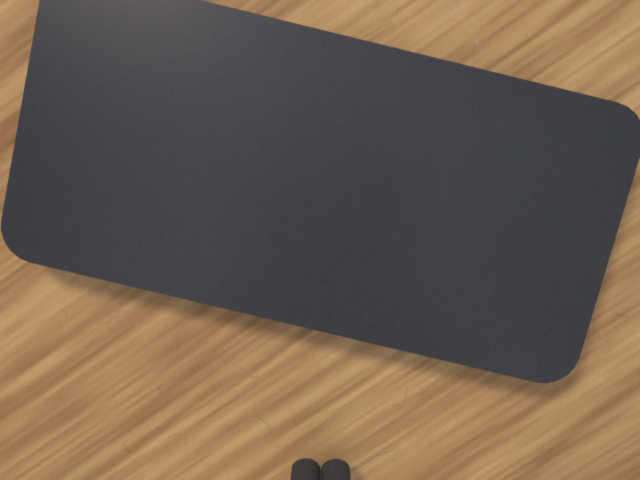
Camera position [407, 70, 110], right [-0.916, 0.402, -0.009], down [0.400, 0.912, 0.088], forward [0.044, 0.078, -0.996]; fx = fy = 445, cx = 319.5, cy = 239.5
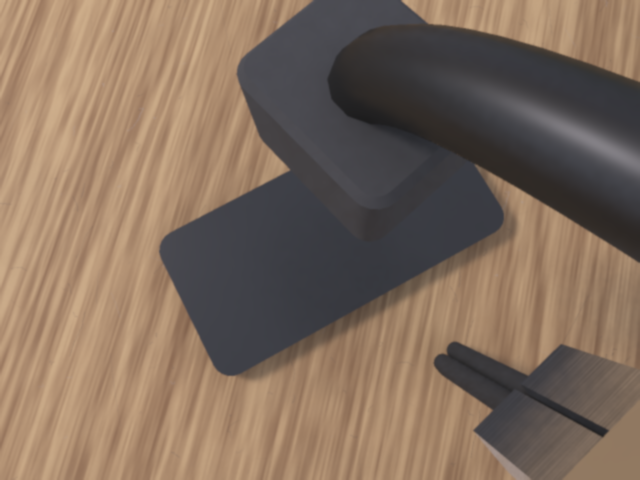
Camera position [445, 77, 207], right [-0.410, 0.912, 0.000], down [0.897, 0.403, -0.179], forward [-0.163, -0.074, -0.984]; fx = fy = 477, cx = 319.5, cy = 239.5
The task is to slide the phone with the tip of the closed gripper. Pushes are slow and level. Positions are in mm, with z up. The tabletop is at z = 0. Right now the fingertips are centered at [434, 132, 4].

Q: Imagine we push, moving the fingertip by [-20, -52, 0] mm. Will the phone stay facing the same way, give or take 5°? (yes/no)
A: yes
